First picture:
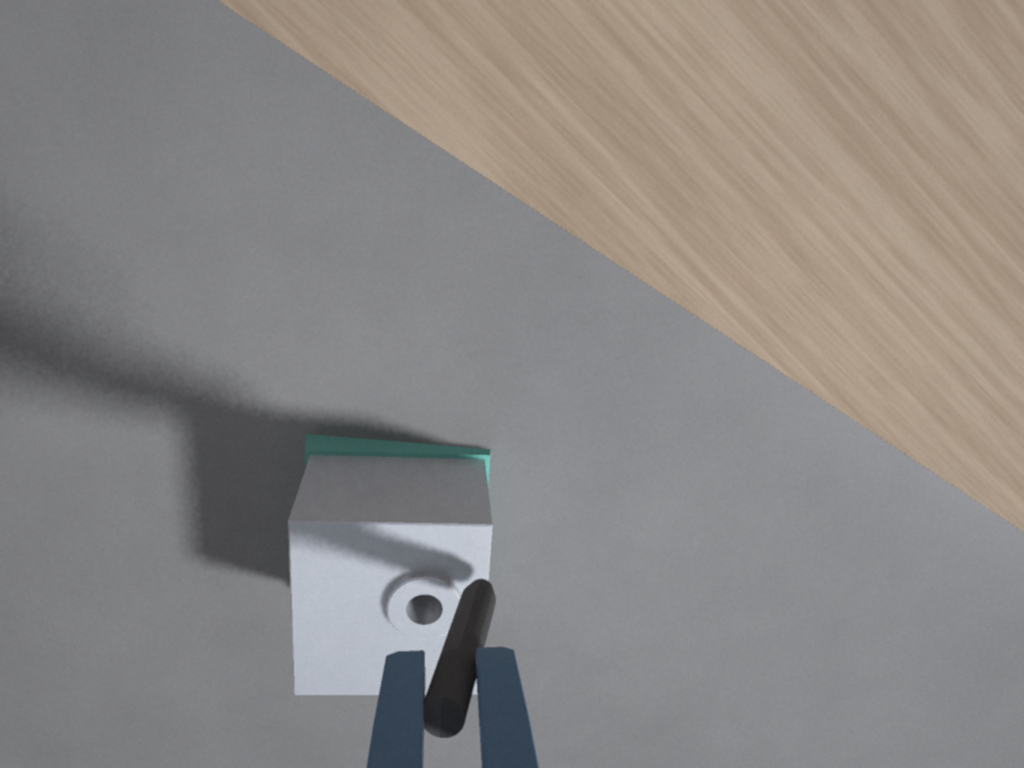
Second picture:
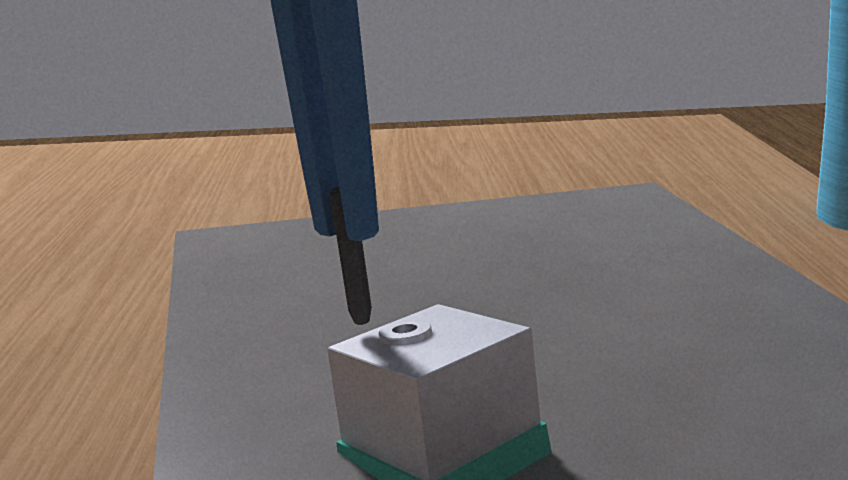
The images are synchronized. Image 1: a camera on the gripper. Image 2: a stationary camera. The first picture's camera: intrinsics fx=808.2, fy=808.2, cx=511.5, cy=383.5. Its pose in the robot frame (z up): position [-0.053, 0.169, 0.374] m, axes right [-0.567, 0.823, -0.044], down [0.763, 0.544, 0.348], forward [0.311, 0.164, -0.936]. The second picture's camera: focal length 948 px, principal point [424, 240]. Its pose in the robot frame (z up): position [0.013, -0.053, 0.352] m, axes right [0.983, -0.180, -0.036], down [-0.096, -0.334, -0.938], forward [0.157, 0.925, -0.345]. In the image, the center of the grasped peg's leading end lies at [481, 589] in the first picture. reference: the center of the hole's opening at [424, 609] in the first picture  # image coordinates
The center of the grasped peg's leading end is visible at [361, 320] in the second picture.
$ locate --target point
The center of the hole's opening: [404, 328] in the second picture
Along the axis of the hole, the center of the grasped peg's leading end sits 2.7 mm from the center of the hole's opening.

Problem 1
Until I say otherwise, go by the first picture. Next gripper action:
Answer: Swing the grasped peg's tail end 11 deg to the right and 9 deg away from the viewer, pivoting on its leading end. Move the grasped peg 0.0124 m to the left and 0.0064 m away from the viewer. Then push it straight in.
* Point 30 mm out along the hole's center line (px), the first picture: [421, 710]
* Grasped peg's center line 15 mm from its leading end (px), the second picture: [355, 279]
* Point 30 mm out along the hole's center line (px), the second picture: [392, 234]
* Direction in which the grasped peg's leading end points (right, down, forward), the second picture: [0.10, 0.87, 0.47]
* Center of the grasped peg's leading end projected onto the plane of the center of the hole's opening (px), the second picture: [362, 328]
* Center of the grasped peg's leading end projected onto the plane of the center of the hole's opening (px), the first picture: [480, 582]

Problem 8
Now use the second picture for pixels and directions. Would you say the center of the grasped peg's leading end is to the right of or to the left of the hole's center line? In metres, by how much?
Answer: 0.0128 m left

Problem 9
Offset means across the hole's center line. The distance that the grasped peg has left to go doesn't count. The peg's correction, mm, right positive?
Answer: 12.8 mm
